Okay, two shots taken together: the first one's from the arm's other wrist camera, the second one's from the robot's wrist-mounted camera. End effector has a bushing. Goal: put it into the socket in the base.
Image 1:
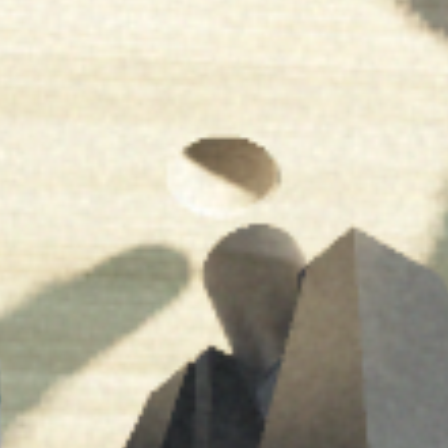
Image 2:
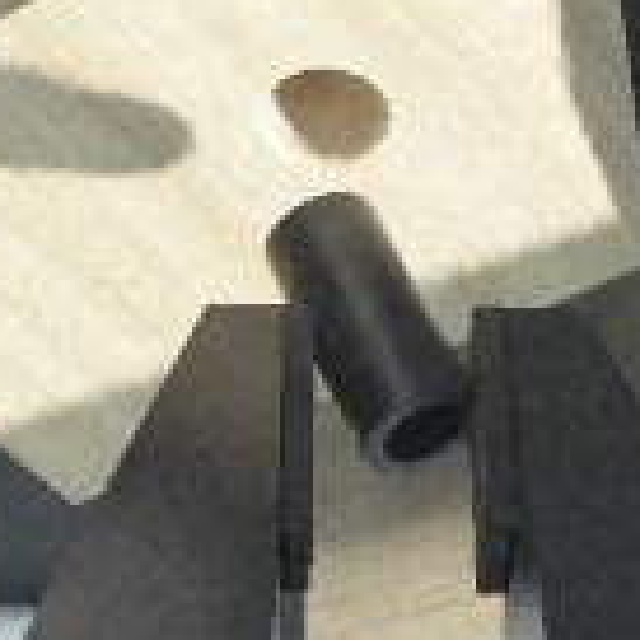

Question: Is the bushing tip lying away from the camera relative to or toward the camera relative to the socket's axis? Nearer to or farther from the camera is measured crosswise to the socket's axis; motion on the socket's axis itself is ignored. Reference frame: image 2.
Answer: away
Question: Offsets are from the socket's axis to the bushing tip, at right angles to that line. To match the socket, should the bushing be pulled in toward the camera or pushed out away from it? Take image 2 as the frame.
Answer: Pulled in
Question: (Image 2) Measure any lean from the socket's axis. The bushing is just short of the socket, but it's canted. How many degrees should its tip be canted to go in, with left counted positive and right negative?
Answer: -21°
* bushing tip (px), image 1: x=252, y=269
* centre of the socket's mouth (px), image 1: x=223, y=177
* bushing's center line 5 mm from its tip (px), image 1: x=272, y=309
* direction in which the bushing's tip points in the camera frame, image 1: [-0.22, -0.51, 0.83]
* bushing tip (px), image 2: x=321, y=236
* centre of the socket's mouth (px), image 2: x=323, y=117
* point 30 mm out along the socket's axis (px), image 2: x=320, y=551
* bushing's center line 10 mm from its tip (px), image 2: x=389, y=367
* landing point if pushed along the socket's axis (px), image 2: x=322, y=150
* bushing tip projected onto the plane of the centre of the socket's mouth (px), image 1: x=252, y=194
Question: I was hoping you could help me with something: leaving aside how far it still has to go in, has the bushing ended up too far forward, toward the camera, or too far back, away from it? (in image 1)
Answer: back
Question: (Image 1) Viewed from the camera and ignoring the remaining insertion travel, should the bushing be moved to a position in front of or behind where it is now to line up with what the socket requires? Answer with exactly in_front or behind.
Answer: in_front
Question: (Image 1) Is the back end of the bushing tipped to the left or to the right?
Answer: right
